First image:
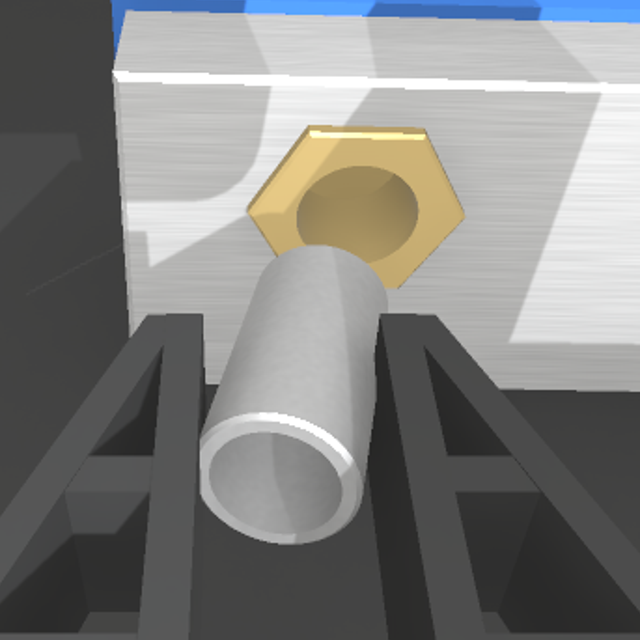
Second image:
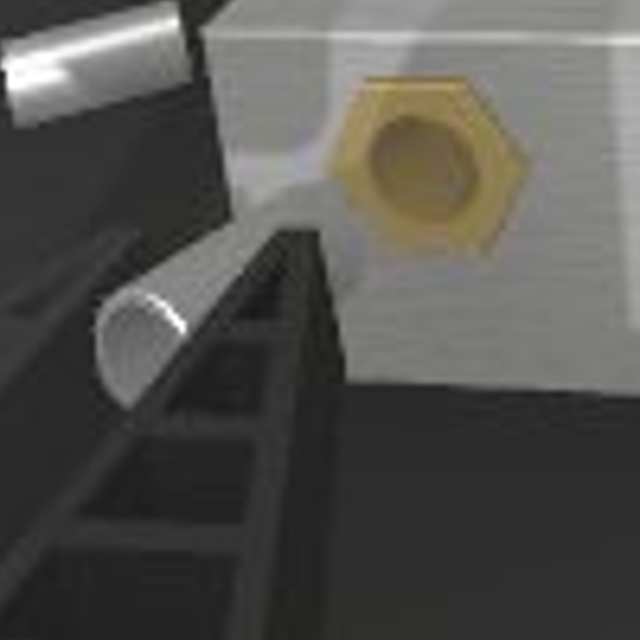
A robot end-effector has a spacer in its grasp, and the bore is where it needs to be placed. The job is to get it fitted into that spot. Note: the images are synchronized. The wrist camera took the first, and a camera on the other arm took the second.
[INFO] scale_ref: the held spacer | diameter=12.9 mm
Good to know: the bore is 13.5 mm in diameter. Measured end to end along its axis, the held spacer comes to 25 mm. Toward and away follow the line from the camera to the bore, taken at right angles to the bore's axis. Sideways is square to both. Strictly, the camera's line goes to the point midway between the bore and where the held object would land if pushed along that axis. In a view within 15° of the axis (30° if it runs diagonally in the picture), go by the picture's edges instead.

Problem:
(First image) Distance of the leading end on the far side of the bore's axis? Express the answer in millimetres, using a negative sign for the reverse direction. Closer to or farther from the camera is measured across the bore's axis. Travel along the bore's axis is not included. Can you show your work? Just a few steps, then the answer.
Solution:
The first image: leading end at (320, 303), bore at (357, 217)
The second image: leading end at (316, 242), bore at (423, 170)
Let g be the gap along the axis, d the offset away from the first image's camera, and s the offset to the right in the first image
s ≈ -4.9 mm
In the first image it looks 7.6 mm out along the axis: 0.6 g + 0.8 d + 0.03 s = 7.6
In the second image it looks -4.6 mm across the axis (right is positive): 0.79 d + 0.61 s = -4.6
Solving: g = 15.6 mm, d = -2.0 mm
Final answer: -2.0
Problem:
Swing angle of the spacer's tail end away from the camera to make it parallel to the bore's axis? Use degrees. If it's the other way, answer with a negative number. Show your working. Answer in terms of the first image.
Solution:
Leading end at (320, 303)
20 mm back along its center line: (286, 438)
If it were straight, that would be at (337, 468)
The difference has a component of 29.0 px towards the camera
At about 8.2 px/mm, that's 29.0 / 8.2 = 3.5 mm
Its tail end leans asin(3.5 / 20) = 10° that way, so its leading end points away from the camera
Final answer: 10
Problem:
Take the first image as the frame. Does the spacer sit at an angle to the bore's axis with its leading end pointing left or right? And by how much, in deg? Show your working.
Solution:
Leading end at (320, 303)
20 mm back along its center line: (286, 438)
If it were straight, that would be at (337, 468)
The difference has a component of 45.7 px left
At about 12.58 px/mm, that's 45.7 / 12.58 = 3.6 mm
Its tail end leans asin(3.6 / 20) = 10° that way, so its leading end points right
Final answer: right, 10°
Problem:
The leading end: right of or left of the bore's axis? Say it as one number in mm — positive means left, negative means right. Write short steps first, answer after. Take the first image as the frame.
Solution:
Leading end at (320, 303), bore at (357, 217)
Gap along the axis ≈ 15.8 mm
Pushed straight in, it lands at (311, 208)
Its miss has a component of 44.6 px left
Scale that way ≈ 9.14 px/mm
Offset = 44.6 / 9.14 = 4.9 mm
Final answer: 4.9
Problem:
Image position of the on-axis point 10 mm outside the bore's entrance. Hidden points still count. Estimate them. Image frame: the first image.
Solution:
(366, 275)
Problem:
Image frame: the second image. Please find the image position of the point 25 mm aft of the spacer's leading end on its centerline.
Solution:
(143, 355)
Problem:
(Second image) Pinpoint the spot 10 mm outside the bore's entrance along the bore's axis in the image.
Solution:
(385, 221)
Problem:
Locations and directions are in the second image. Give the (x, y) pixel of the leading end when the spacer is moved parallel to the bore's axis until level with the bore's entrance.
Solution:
(380, 161)
